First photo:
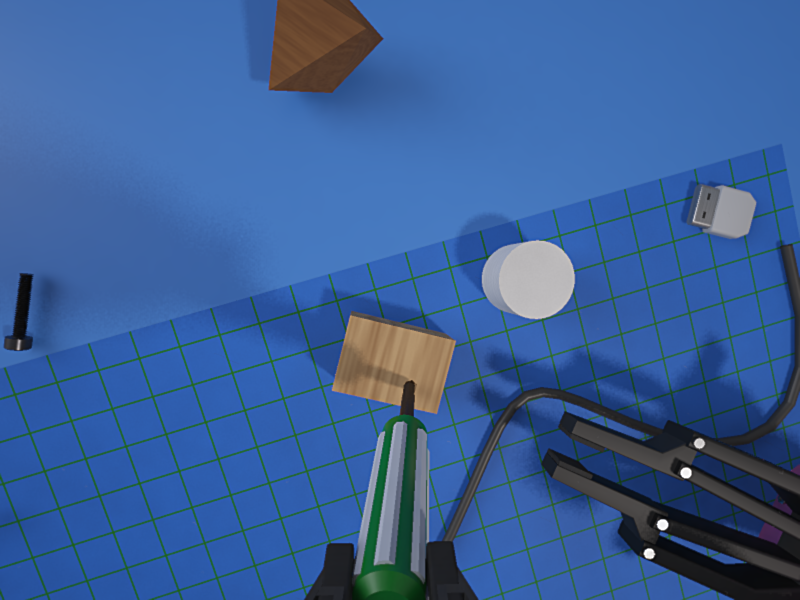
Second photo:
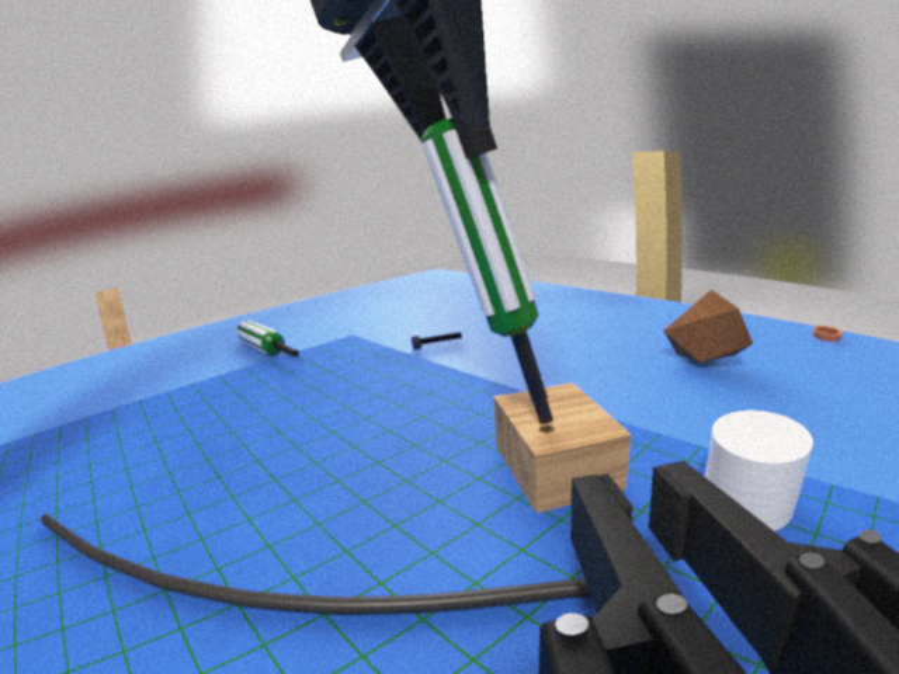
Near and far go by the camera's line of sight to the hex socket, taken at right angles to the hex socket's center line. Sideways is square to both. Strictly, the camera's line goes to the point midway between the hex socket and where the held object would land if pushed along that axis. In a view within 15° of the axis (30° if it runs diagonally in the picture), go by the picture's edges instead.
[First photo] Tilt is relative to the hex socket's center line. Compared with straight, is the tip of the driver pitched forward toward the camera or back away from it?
The tip is pitched forward toward the camera.
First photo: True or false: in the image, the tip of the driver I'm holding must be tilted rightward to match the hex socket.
False
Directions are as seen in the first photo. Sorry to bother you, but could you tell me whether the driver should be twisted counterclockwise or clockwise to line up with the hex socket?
Clockwise
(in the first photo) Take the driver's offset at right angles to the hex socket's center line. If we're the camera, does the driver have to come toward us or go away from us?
away from us
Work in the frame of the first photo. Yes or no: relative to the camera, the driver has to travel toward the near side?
No
